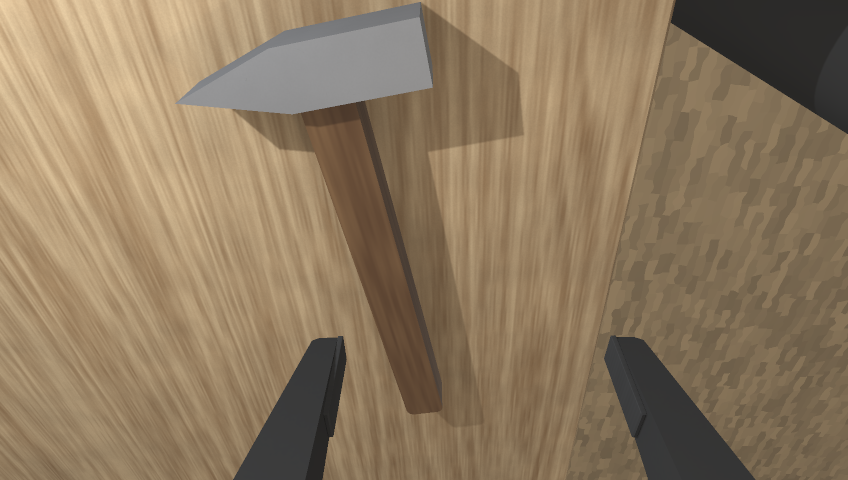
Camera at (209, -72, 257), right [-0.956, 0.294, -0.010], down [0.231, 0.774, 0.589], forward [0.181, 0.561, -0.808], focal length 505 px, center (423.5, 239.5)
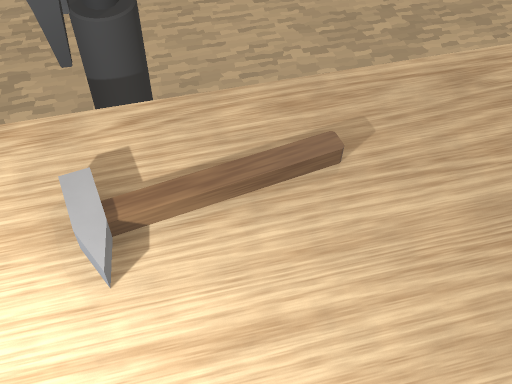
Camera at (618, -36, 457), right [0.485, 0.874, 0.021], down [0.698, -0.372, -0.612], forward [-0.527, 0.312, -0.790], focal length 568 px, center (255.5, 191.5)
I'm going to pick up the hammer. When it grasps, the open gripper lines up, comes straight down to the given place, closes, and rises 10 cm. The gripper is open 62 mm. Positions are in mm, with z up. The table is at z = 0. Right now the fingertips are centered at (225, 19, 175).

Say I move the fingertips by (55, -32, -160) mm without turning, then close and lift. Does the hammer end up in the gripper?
No

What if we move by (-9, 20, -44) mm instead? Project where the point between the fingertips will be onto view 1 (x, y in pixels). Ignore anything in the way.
(506, 280)

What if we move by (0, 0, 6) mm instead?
(477, 366)
